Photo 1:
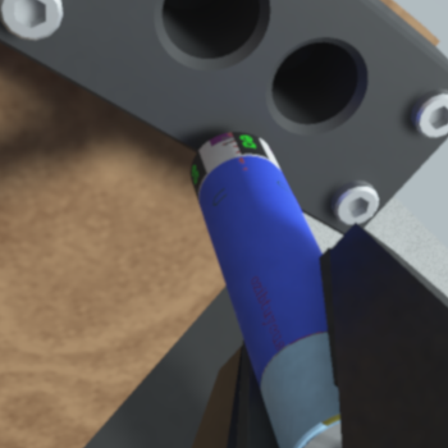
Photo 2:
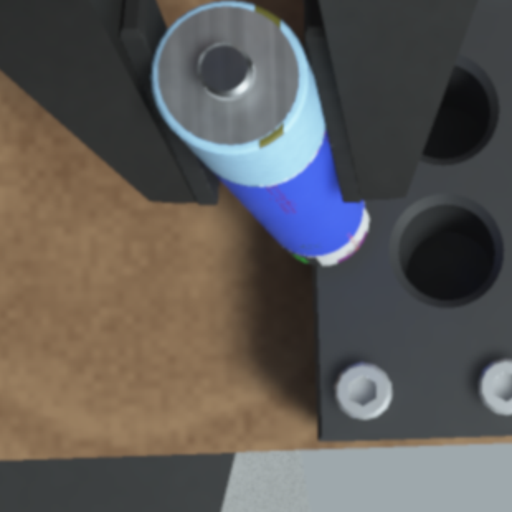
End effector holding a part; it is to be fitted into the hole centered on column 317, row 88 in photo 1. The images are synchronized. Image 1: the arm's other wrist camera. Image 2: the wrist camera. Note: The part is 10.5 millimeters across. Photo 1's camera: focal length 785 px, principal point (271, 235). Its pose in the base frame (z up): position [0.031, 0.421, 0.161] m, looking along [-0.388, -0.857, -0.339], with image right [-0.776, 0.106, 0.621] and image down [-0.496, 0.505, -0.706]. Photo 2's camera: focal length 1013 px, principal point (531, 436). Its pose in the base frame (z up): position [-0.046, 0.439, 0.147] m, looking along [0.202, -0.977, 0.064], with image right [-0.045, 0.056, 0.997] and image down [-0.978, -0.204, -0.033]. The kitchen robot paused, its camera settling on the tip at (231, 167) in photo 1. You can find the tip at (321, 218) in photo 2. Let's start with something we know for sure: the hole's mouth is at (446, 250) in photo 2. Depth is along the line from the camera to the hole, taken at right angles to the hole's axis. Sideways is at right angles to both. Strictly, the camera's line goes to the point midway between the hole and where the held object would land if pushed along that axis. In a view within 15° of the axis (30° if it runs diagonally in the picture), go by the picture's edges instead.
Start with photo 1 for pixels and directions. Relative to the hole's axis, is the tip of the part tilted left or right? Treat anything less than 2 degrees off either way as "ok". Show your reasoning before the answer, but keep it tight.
Tip at (231, 167)
30 mm back along its center line: (301, 335)
If it were straight, that would be at (301, 335)
The difference has a component of 0.0 px left
At about 10.59 px/mm, that's 0.0 / 10.59 = 0.0 mm
Its back end leans asin(0.0 / 30) = 0° that way
=> ok

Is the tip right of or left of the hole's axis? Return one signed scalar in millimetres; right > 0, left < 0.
-13.8

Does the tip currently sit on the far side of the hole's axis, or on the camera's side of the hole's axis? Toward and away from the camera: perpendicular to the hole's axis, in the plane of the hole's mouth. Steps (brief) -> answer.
Tip at (231, 167), hole at (317, 88)
Gap along the axis ≈ 2.1 mm
Pushed straight in, it lands at (228, 158)
Its miss has a component of 19.3 px away from the camera
Scale that way ≈ 6.84 px/mm
Offset = 19.3 / 6.84 = 2.8 mm
=> far side
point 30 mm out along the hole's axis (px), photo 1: (415, 234)
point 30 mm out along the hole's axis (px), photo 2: (439, 183)
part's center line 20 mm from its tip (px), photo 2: (290, 170)
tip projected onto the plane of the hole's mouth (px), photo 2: (324, 223)

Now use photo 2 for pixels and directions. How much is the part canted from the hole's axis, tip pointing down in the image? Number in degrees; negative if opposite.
0
